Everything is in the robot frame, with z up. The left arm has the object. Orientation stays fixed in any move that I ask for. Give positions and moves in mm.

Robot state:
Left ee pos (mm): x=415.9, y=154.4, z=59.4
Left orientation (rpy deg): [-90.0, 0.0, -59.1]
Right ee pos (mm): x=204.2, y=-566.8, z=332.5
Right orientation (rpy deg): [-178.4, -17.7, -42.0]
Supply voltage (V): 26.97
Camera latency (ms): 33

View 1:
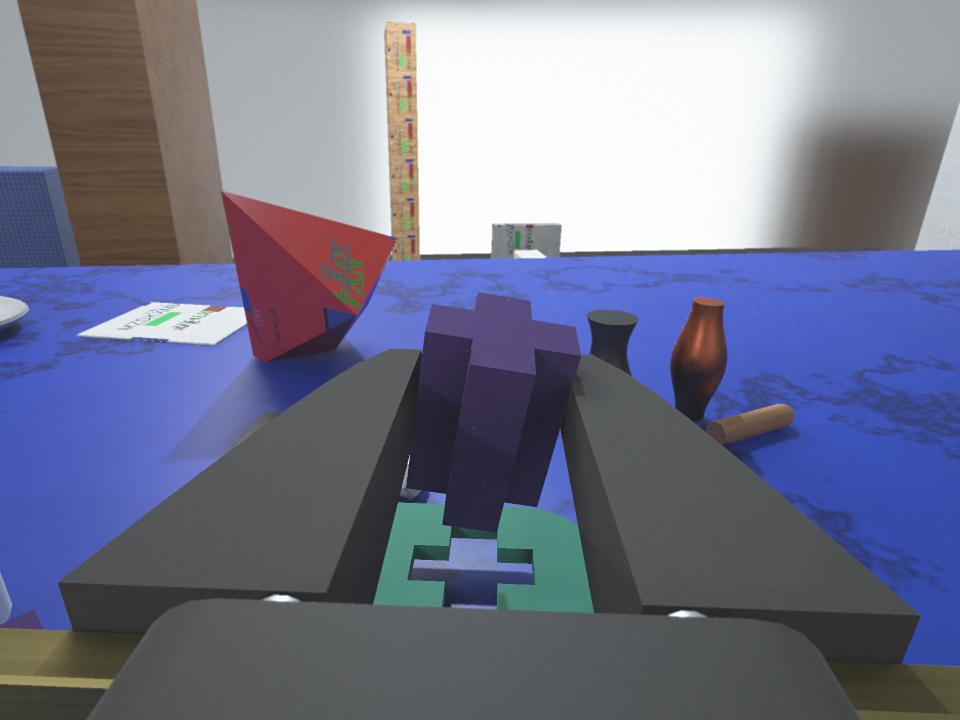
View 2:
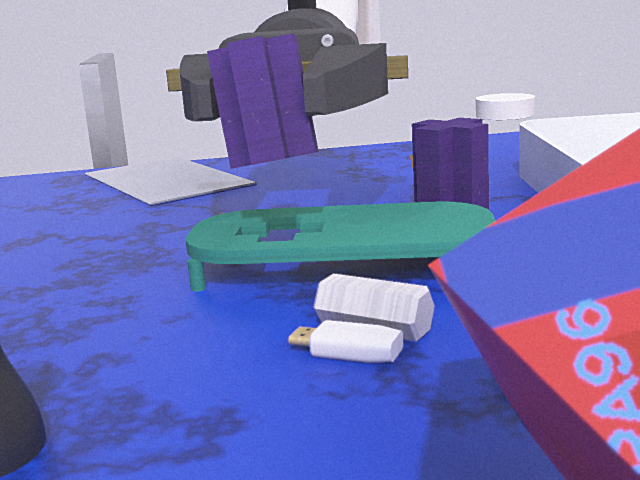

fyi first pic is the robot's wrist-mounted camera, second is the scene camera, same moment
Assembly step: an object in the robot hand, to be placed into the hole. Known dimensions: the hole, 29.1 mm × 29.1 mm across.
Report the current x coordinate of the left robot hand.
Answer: 415.9
